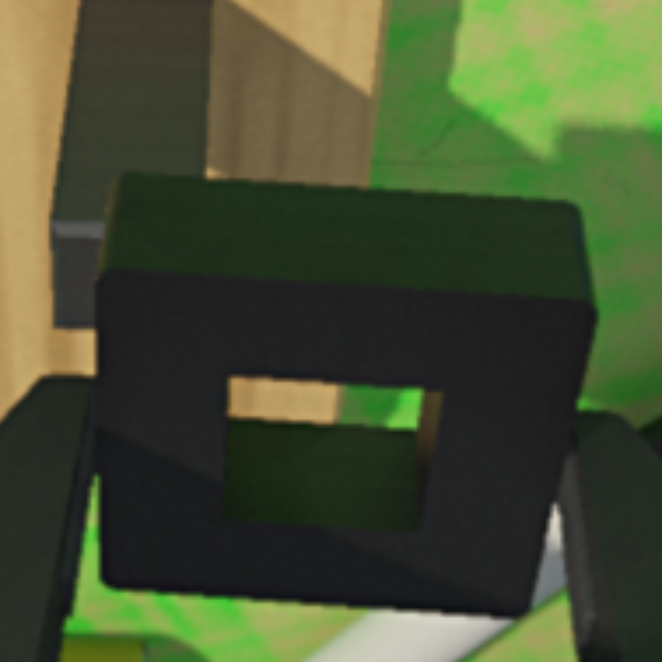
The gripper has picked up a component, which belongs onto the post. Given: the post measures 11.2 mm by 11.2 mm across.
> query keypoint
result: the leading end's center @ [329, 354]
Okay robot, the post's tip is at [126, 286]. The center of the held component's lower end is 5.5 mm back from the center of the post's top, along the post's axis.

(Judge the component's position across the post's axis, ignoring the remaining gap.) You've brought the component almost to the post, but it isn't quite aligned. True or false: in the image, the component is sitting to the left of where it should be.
False
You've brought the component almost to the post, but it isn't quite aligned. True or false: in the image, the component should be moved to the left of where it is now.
True
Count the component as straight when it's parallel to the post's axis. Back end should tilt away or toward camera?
away
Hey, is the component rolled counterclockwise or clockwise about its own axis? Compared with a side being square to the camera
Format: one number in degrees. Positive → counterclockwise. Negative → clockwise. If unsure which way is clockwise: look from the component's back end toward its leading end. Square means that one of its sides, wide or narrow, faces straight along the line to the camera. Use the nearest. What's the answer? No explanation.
-3.7
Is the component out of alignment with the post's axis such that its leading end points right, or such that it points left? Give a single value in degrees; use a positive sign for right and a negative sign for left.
2.4
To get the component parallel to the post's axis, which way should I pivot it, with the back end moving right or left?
right
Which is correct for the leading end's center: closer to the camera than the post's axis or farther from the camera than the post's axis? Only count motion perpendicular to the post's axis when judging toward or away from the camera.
farther
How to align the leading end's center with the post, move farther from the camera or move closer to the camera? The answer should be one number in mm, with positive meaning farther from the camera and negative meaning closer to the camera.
-0.9
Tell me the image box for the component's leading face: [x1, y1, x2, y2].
[111, 167, 586, 515]
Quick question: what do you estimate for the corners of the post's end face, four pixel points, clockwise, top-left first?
[58, 236], [193, 241], [190, 334], [61, 330]
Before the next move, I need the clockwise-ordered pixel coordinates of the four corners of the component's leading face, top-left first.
[111, 167], [586, 198], [518, 515], [112, 486]
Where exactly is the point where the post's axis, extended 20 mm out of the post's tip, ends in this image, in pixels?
[107, 502]
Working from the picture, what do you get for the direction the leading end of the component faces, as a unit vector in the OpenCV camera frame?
[0.07, -0.62, 0.78]
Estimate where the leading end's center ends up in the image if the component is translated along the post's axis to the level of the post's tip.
[327, 299]
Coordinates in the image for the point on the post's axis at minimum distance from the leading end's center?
[121, 341]
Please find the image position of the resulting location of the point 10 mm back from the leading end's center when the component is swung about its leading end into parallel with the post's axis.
[333, 463]
